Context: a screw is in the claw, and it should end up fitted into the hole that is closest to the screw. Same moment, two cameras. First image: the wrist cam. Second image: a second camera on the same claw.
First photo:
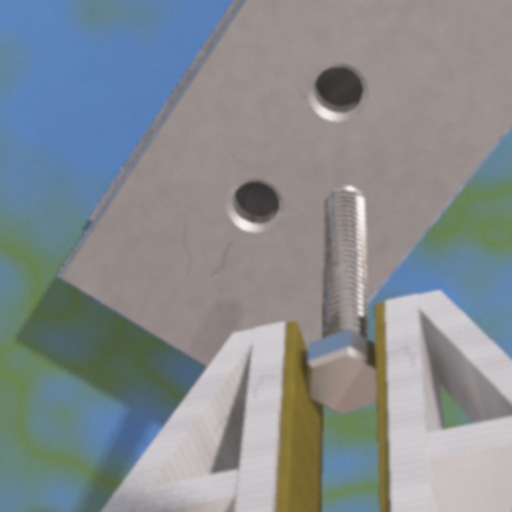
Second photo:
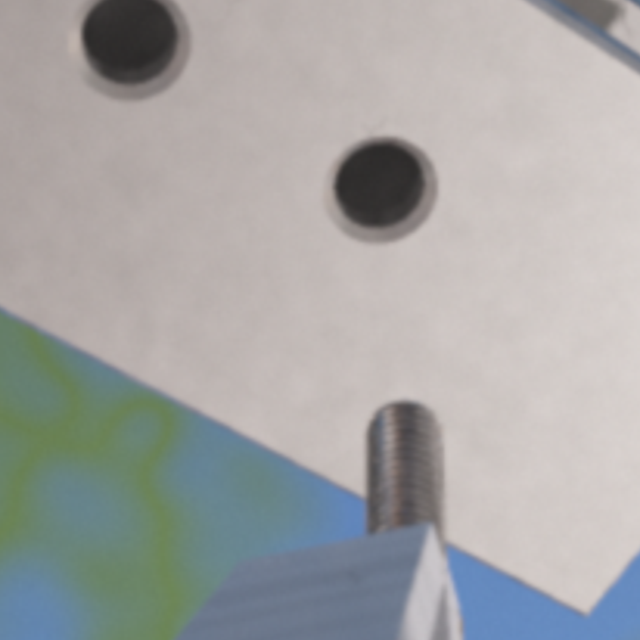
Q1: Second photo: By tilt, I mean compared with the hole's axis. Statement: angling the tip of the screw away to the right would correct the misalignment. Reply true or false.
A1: false

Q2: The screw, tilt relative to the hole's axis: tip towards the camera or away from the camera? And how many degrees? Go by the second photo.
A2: Towards, 2°

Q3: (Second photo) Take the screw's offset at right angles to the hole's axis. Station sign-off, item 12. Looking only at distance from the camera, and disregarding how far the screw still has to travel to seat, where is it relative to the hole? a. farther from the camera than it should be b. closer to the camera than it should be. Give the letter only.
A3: a

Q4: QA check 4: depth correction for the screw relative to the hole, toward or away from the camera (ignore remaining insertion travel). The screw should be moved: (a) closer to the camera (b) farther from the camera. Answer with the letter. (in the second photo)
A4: a
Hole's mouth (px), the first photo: x=338, y=92
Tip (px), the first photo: x=345, y=202
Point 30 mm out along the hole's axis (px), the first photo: x=300, y=256
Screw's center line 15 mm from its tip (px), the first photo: x=345, y=333
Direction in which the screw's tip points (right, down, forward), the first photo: [-0.01, -0.61, 0.79]
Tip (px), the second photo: x=404, y=430
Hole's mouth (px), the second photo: x=380, y=190
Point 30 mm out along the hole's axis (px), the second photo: x=509, y=549
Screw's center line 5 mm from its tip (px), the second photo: x=405, y=505
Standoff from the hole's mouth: 17.9 mm
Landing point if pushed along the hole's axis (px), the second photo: x=342, y=233
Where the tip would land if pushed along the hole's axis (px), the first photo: x=361, y=112
